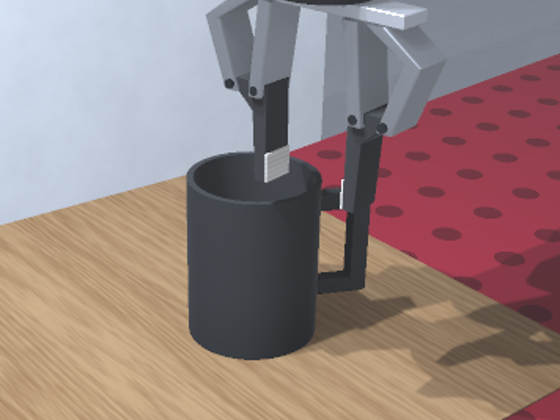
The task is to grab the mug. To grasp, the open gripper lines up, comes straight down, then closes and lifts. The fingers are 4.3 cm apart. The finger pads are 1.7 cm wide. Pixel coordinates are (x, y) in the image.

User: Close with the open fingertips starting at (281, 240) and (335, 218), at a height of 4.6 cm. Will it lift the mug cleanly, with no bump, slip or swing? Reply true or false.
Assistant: true
